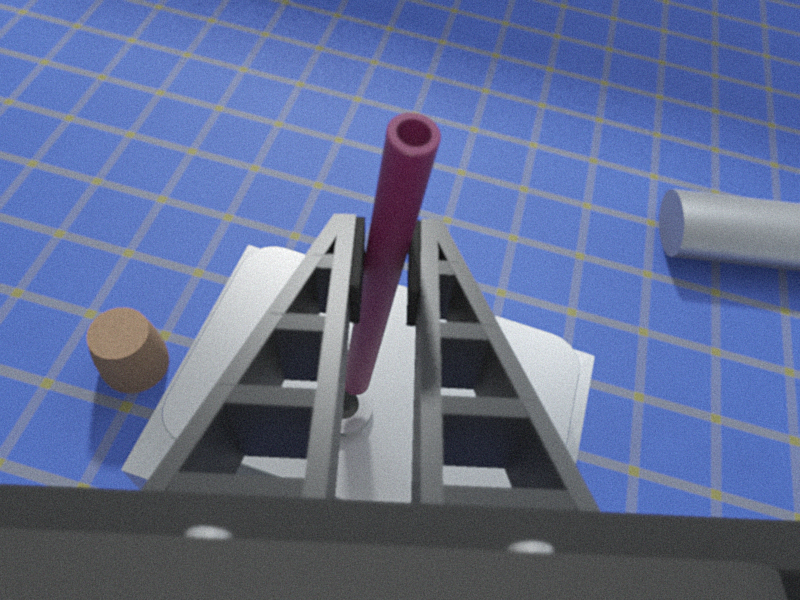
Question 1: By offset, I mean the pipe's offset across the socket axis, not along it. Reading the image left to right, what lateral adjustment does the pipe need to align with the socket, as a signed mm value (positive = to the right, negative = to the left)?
-3 mm
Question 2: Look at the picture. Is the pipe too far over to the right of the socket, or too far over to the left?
right
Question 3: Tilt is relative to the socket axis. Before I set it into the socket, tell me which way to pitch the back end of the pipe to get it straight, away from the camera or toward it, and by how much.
Away from the camera by 5°
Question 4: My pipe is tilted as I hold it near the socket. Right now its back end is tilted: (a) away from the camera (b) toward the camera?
b
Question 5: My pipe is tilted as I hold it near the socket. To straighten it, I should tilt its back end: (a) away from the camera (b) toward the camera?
a
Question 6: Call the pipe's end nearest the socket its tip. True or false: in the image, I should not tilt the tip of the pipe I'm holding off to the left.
True
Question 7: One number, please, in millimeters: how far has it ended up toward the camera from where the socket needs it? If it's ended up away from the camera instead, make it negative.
-3 mm
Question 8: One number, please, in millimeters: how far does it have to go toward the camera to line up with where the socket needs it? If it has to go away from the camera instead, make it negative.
+3 mm
